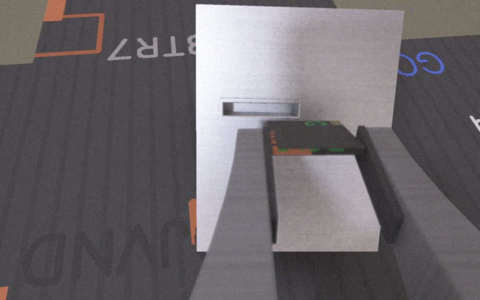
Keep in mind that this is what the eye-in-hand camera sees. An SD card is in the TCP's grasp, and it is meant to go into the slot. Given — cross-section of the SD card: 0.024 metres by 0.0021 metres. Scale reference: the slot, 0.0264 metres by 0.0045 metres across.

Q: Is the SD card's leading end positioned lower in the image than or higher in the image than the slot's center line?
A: lower
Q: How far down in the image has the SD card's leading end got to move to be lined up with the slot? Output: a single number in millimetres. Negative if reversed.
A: -4.2
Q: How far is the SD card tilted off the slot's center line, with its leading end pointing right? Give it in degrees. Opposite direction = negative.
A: 5
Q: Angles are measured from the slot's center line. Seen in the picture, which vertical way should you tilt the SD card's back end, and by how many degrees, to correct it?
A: Up, 4°
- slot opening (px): (261, 109)
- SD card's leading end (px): (302, 123)
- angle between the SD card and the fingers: 22 degrees
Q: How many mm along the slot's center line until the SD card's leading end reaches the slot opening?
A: Unclear from nearly end-on: roughly 0 to 7 mm. A side view would help.
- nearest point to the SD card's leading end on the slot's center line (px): (262, 111)
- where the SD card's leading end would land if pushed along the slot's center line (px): (299, 121)
